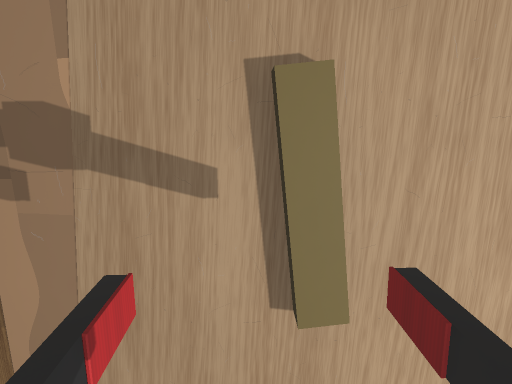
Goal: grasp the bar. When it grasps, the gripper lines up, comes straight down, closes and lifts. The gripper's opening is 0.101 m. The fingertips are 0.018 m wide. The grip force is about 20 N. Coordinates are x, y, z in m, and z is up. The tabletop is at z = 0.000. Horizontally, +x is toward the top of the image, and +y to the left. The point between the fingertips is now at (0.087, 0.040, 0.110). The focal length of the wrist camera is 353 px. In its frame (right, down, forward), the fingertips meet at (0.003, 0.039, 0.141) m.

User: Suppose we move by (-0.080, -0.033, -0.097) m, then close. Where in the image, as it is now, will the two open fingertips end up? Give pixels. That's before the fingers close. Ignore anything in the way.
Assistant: (230, 332) and (370, 328)

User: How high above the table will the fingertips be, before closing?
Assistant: 0.013 m

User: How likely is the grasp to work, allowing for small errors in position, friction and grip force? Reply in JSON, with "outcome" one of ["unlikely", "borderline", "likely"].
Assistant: {"outcome": "unlikely"}

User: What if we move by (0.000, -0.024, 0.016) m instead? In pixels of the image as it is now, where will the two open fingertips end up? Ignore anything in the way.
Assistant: (189, 314) and (471, 306)

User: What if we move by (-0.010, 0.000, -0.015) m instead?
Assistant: (146, 299) and (372, 293)

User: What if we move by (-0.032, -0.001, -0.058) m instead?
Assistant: (171, 297) and (345, 292)

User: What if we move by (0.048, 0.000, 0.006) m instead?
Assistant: (119, 176) and (404, 171)
